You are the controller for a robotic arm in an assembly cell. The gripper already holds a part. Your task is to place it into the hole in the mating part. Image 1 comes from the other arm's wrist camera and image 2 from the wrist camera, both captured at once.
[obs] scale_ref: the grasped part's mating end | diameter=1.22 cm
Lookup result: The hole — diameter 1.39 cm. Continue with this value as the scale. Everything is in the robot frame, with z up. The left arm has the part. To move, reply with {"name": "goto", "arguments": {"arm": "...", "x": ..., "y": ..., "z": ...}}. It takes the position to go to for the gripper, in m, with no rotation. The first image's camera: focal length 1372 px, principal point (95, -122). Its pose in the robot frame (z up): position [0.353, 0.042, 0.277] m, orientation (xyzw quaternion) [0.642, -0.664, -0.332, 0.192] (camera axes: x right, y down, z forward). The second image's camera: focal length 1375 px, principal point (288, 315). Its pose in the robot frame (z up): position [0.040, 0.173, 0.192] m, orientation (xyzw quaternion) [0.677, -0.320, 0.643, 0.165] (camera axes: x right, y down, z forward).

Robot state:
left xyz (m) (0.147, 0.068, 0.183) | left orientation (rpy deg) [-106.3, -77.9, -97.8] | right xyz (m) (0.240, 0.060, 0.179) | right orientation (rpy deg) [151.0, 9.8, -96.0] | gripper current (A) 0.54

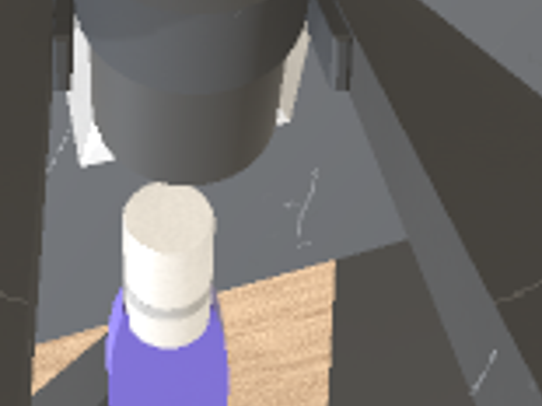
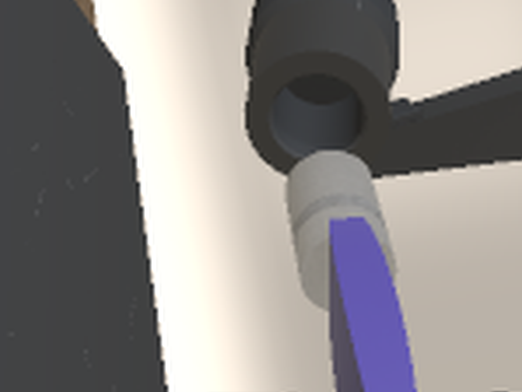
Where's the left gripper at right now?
(0.147, 0.068, 0.183)
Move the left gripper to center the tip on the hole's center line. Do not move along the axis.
{"name": "goto", "arguments": {"arm": "left", "x": 0.147, "y": 0.067, "z": 0.180}}
